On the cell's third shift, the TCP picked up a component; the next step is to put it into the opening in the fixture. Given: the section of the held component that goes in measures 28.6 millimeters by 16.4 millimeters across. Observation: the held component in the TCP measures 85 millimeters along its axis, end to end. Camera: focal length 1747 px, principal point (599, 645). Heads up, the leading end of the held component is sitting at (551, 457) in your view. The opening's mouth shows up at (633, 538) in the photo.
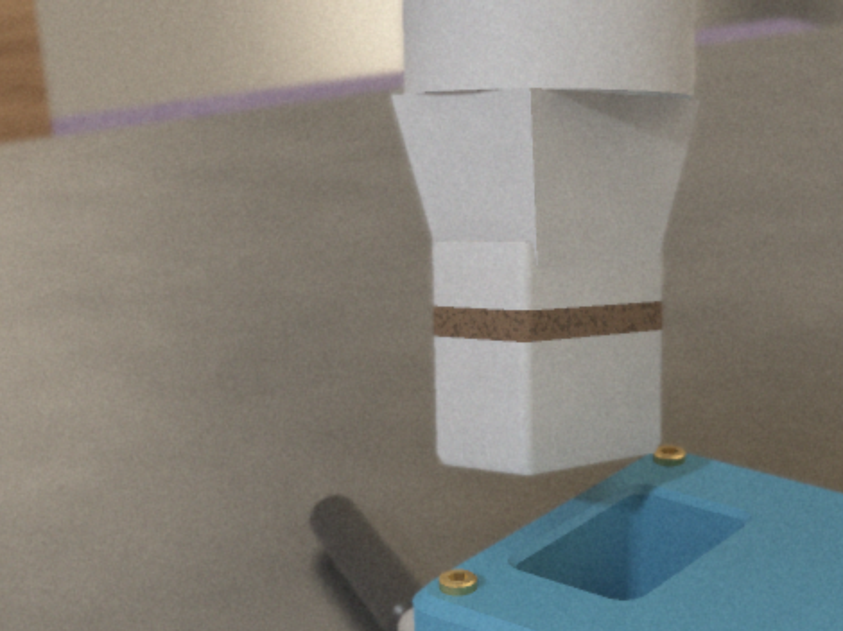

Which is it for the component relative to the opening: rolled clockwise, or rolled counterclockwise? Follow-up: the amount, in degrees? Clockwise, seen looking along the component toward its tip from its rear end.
Clockwise, 5°

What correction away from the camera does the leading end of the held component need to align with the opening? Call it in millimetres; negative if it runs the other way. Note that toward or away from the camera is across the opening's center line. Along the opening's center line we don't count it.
-6.9

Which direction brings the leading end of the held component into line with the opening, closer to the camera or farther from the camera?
Closer

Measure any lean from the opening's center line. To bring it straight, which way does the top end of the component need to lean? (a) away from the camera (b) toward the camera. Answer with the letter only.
b

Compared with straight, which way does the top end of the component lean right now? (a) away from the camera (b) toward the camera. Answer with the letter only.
a
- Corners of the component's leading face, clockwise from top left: (438, 463), (571, 442), (659, 452), (528, 475)
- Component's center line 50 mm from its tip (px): (549, 66)
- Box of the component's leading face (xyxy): [438, 442, 659, 475]
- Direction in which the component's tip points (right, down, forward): [0.00, 0.97, 0.25]
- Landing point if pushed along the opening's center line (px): (551, 516)
